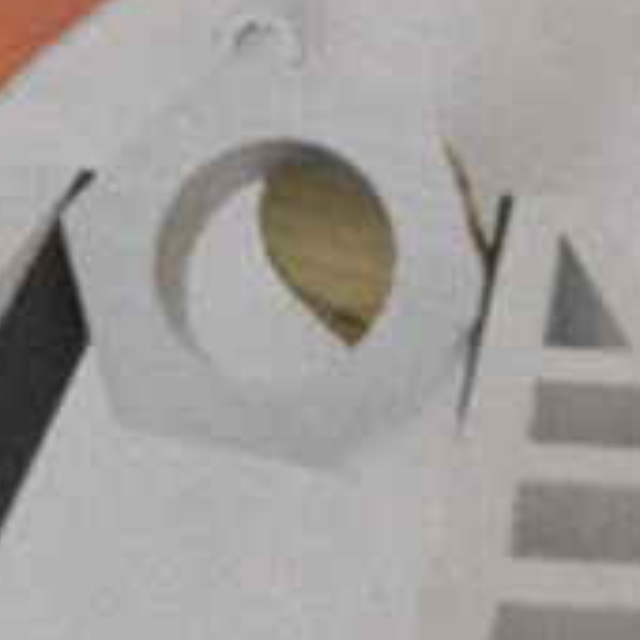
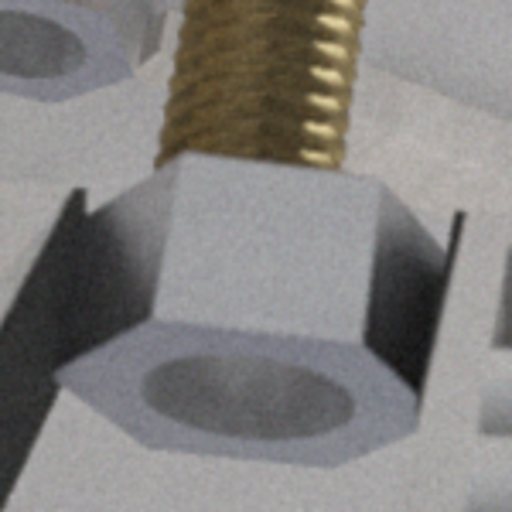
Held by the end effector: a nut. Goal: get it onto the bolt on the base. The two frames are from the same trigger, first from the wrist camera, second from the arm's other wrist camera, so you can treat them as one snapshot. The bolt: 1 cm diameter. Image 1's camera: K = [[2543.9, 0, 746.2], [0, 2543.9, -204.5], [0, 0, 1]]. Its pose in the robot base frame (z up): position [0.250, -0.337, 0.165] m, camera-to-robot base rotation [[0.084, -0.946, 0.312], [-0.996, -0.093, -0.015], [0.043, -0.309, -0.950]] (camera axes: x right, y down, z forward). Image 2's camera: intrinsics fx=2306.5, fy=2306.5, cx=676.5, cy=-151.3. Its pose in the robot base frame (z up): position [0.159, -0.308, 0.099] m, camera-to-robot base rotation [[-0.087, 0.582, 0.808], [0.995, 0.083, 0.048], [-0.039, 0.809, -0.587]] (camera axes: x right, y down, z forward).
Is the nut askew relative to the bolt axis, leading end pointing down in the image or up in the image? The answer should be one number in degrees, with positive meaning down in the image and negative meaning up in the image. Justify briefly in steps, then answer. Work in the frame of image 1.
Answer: Leading end at [299, 283]
10 mm back along its center line: [269, 253]
If it were straight, that would be at [269, 253]
The difference has a component of 0.0 px down in the image
At about 24.29 px/mm, that's 0.0 / 24.29 = 0.0 mm
Its rear end leans asin(0.0 / 10) = 0° that way
Answer: 0
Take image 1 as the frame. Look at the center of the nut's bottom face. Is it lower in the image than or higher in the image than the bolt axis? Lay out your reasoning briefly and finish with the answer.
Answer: Leading end at [299, 283], bolt at [362, 207]
Gap along the axis ≈ 0.8 mm
Pushed straight on, it lands at [301, 286]
Its miss has a component of 79.3 px down in the image
Scale that way ≈ 22.0 px/mm
Offset = 79.3 / 22.0 = 3.6 mm
Answer: lower
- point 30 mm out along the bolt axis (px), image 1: [275, 73]
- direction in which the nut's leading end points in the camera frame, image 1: [-0.04, 0.31, 0.95]
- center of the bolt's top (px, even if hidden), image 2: [235, 251]
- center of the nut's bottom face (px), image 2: [273, 235]
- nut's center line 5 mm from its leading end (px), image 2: [258, 329]
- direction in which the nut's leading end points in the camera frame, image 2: [0.04, -0.81, 0.59]
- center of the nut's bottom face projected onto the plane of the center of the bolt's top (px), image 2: [275, 221]
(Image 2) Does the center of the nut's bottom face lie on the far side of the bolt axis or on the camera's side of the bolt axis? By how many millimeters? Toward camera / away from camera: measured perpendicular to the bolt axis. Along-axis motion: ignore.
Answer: 4.1 mm to the camera's side
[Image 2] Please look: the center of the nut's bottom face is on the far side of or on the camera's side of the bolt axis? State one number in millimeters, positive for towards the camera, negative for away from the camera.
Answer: 4.1
